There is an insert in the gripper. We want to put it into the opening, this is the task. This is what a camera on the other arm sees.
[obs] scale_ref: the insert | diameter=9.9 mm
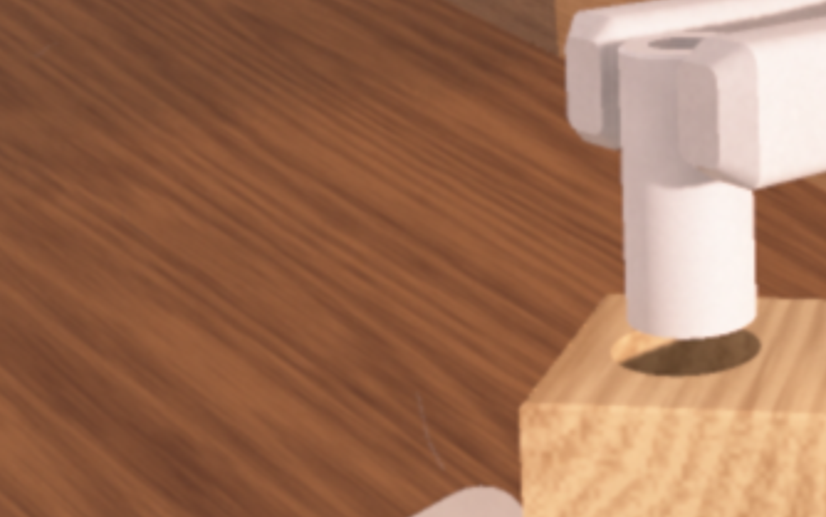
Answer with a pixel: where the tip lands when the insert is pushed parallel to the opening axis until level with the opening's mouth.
(692, 351)
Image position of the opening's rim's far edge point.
(685, 322)
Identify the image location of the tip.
(691, 315)
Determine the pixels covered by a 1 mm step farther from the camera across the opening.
4.7
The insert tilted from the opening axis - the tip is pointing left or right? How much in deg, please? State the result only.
0 degrees
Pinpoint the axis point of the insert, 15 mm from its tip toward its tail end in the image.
(685, 123)
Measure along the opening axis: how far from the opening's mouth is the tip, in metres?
0.0028 m
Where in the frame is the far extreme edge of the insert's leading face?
(690, 294)
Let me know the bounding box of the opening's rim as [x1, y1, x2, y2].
[611, 321, 761, 376]
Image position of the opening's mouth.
(686, 348)
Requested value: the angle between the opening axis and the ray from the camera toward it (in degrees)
70
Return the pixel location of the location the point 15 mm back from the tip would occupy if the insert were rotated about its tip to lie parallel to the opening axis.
(685, 123)
